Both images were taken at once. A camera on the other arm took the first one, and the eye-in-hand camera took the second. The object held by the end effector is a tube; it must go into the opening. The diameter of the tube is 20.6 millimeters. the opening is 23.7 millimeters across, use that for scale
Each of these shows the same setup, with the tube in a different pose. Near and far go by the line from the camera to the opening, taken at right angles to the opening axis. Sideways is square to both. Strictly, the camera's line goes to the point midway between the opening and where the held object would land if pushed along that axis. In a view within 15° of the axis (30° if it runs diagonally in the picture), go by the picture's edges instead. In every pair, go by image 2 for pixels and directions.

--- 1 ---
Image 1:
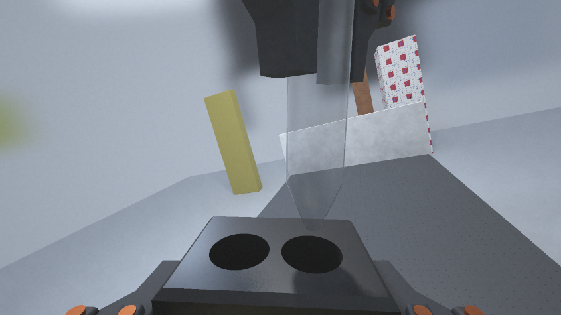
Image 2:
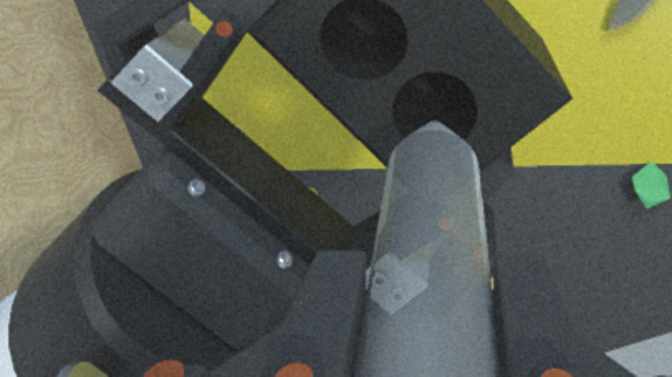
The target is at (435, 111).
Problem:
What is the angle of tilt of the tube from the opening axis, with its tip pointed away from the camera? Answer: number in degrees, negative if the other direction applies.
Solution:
0

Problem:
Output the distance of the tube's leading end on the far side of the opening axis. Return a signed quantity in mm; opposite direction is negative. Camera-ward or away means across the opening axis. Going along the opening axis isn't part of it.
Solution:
0

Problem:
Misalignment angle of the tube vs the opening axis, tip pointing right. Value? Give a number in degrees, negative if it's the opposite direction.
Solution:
0

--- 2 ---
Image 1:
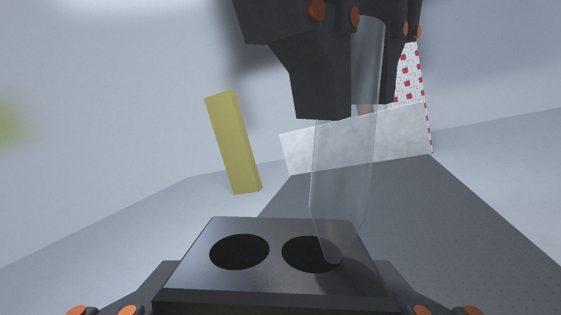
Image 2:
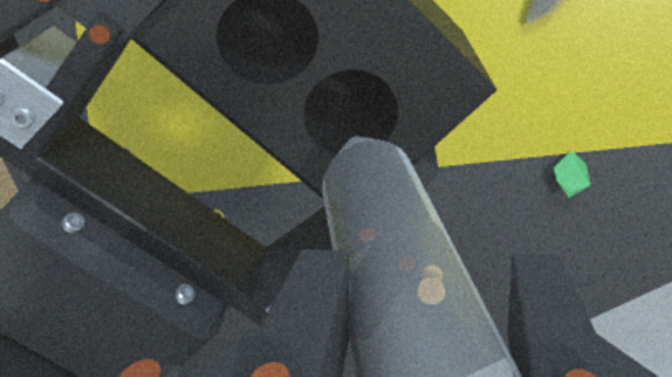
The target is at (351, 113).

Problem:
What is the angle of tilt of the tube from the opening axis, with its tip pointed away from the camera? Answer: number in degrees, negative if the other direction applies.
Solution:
3

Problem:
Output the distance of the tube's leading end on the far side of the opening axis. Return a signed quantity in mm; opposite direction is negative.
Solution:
9

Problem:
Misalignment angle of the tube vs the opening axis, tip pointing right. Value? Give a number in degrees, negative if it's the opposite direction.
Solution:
-9

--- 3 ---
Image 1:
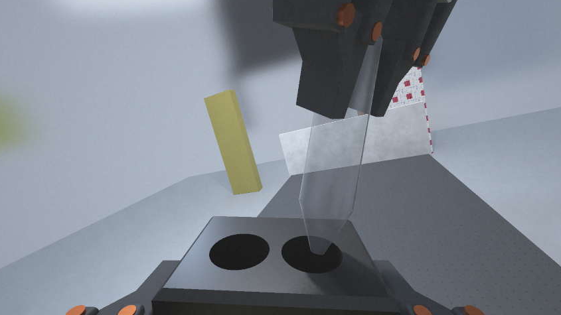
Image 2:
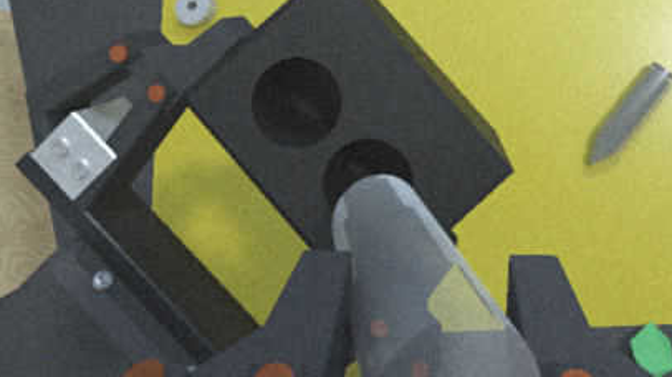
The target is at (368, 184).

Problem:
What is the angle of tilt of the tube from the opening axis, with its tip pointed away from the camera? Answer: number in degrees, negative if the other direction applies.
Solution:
7

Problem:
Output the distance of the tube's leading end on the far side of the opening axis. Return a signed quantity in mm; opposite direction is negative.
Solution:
3

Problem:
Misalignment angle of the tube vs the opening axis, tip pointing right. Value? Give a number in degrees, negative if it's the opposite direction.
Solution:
-13

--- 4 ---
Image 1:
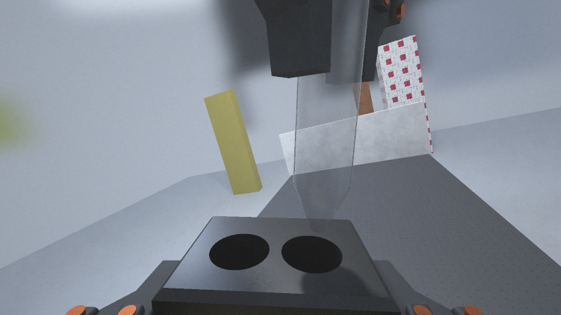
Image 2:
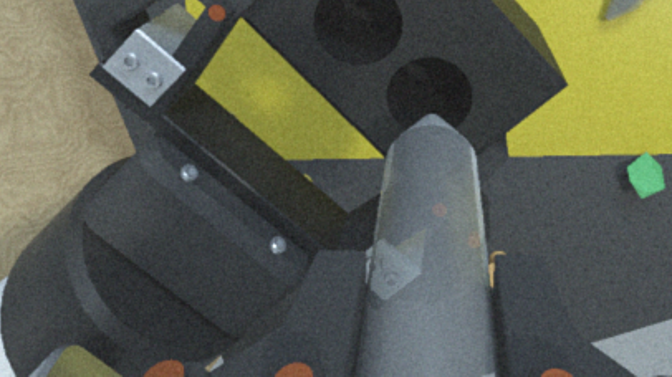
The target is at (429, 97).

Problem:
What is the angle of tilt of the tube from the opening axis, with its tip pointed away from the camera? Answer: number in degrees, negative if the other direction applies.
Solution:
-1

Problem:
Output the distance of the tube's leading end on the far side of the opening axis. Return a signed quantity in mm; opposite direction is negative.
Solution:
2

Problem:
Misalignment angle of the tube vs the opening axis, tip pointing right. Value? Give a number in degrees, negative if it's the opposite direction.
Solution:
0

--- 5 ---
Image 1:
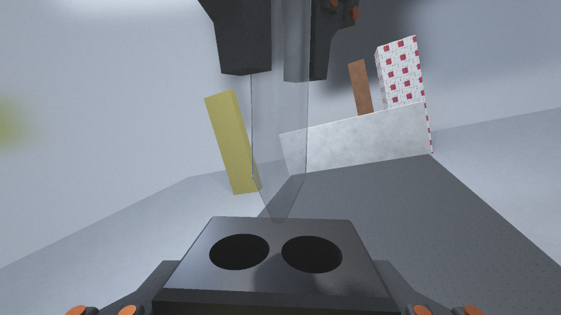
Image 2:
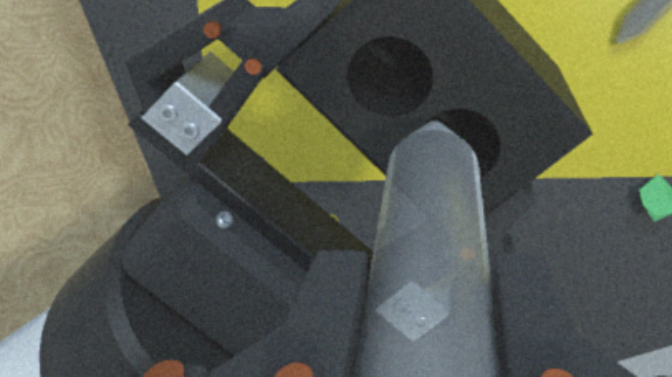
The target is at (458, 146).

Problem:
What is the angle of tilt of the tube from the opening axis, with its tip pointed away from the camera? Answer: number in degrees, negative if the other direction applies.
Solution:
0

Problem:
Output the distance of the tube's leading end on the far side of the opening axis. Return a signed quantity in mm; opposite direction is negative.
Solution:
-12

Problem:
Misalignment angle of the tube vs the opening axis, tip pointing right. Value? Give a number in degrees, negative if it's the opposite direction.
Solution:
0

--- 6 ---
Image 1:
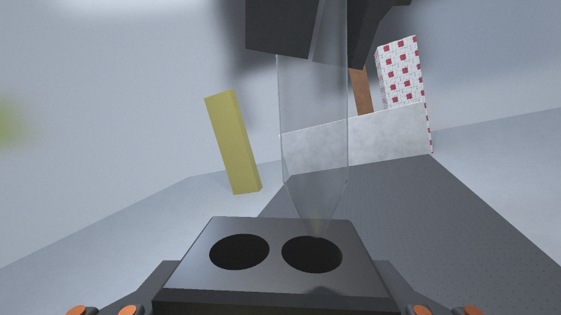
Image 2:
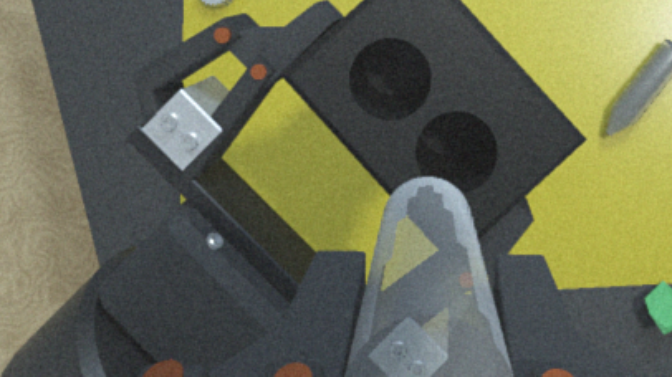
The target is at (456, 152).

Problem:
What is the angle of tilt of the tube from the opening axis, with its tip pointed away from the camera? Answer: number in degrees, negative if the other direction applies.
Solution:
5

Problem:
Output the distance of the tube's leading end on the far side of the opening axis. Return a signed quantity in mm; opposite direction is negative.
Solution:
7

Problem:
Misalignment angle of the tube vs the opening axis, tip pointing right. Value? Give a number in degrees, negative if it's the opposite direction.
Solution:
-1
